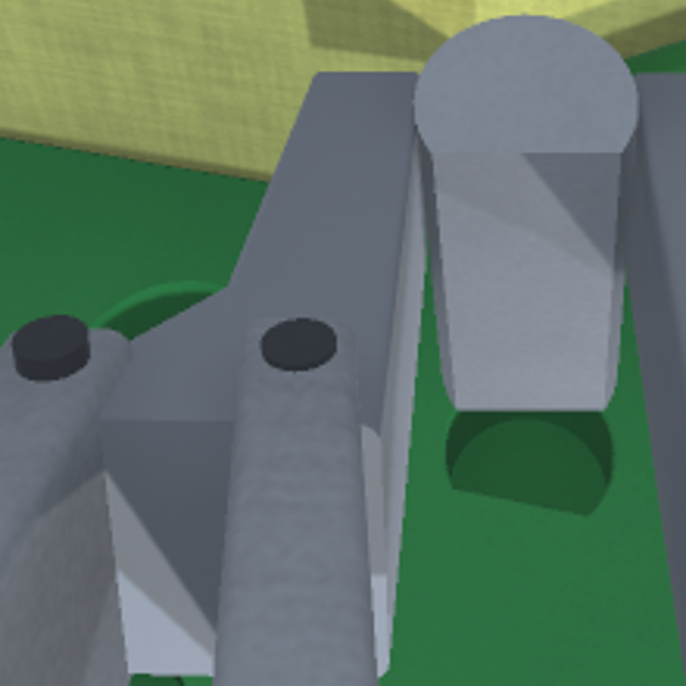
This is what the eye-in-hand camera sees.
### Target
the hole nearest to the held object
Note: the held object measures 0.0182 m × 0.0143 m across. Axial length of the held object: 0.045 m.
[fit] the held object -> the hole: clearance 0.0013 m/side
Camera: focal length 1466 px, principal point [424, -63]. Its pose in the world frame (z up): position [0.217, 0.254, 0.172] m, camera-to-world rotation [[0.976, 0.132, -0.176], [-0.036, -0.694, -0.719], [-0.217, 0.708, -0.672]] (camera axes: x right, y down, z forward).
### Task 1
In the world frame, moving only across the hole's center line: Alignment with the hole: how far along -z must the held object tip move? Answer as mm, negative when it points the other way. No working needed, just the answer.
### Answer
6.6
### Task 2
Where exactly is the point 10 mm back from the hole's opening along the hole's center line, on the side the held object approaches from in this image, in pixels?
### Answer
[530, 411]
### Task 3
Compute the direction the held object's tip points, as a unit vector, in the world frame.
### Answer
[0.02, -1.00, -0.02]
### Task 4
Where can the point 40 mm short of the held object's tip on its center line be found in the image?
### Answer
[525, 136]
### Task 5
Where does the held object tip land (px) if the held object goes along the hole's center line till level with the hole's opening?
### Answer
[524, 502]
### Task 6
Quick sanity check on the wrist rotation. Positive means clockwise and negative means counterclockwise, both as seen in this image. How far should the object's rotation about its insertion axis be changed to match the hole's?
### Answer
10.4°
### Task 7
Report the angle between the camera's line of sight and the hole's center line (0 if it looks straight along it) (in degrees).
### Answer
24.8°
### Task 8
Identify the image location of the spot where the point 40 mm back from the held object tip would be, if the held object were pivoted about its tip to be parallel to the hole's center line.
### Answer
[536, 131]
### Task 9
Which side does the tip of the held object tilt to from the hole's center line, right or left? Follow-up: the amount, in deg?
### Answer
Right, 1.2°
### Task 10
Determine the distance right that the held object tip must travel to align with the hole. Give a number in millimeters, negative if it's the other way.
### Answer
0.3
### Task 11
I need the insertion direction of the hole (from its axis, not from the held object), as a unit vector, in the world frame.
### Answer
[0.00, -1.00, 0.00]
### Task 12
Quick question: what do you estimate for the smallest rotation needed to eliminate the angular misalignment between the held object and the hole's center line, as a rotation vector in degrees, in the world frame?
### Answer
[-1, 0, -1]
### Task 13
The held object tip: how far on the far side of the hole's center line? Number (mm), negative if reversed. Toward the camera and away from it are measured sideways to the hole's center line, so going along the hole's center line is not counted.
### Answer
-6.6
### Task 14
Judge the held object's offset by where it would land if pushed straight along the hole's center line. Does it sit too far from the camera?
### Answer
No.
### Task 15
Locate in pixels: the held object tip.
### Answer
[529, 362]
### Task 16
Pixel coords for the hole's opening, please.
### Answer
[529, 449]
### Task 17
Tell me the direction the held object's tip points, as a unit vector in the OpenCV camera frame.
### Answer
[0.06, 0.68, 0.73]
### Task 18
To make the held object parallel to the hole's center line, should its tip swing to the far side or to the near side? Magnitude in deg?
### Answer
Near side, 0.8°
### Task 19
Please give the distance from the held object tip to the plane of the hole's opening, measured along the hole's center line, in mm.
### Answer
34.6 mm
